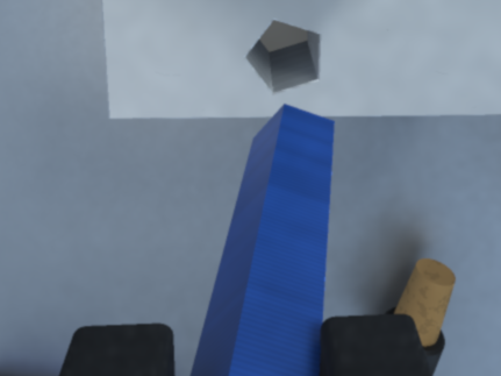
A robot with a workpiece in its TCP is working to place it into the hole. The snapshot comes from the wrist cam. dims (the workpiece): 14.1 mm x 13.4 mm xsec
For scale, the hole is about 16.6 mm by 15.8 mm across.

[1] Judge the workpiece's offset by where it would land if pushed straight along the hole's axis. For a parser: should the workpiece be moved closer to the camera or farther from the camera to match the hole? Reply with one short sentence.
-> It should be moved closer to the camera.
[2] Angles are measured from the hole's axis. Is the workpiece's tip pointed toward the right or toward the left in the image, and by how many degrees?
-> Toward the right, 10°
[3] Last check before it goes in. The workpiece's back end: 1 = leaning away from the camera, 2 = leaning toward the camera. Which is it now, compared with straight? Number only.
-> 1
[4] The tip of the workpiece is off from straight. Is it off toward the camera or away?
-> toward
